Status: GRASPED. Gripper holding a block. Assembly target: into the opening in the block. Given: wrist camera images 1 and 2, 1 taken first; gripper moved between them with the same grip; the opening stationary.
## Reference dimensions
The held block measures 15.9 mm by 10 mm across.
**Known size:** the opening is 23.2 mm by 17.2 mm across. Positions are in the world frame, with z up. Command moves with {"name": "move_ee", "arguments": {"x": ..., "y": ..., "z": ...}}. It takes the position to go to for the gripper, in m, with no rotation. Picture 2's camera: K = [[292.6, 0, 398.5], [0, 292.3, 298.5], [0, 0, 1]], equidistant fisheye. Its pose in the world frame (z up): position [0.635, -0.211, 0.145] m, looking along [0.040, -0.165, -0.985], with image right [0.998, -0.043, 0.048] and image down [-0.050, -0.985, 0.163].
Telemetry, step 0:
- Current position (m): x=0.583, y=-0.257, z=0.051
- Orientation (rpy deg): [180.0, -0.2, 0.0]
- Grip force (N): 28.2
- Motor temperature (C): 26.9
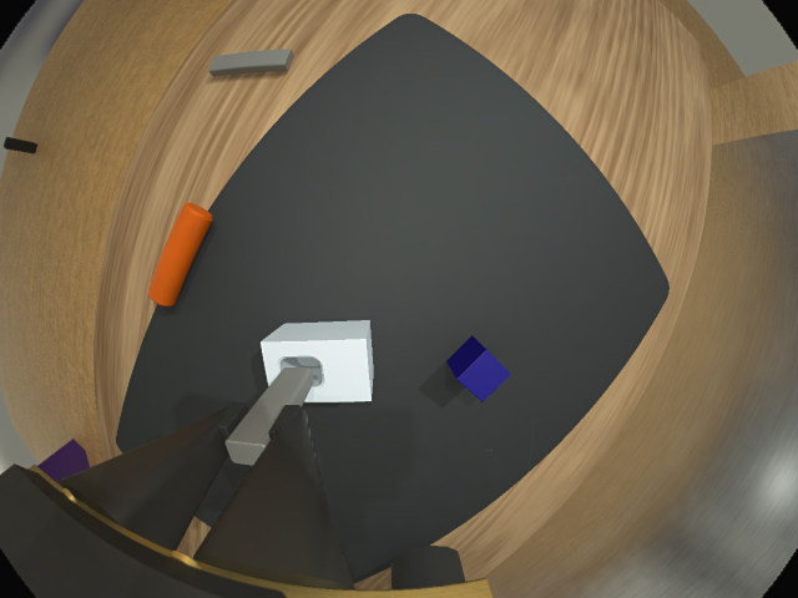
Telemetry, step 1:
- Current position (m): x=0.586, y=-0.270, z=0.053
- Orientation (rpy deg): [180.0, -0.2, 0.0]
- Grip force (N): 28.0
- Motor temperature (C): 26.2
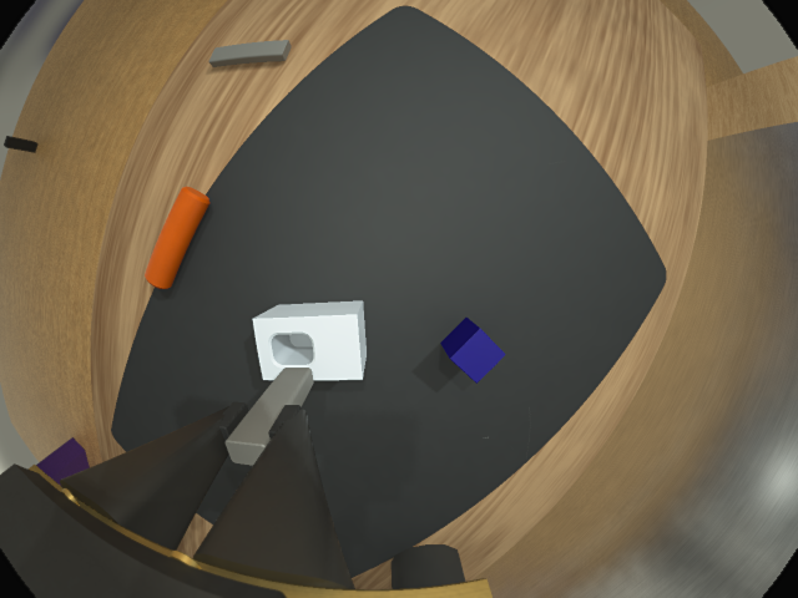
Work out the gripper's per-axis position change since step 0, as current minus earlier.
x=0.003, y=-0.013, z=0.002

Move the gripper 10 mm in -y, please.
{"name": "move_ee", "arguments": {"x": 0.586, "y": -0.280, "z": 0.053}}
